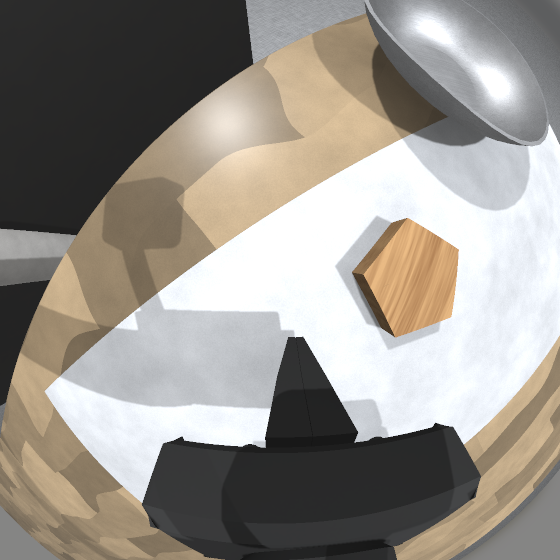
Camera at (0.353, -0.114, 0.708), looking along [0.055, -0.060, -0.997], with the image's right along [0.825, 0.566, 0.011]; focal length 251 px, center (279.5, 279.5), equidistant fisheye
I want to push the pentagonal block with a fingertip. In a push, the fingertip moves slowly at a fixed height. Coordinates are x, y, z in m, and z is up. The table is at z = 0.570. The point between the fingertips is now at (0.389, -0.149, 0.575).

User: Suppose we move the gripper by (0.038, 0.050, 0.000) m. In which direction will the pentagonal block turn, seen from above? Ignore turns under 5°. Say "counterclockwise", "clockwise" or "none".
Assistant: counterclockwise

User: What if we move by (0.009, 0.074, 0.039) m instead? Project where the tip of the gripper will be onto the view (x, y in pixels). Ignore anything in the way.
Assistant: (418, 245)
